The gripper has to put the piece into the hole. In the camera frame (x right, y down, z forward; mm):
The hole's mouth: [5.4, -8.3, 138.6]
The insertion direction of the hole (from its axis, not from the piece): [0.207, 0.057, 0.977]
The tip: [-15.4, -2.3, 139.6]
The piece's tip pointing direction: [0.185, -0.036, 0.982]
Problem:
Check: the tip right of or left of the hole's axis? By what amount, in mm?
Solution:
20.7 mm left

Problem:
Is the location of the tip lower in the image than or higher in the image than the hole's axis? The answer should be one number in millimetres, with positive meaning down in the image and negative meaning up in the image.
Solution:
6.0

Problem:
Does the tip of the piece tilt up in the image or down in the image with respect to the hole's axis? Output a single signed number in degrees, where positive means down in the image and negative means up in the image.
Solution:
-5.3

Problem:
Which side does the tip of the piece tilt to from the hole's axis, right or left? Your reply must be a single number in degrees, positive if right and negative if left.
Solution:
-1.3
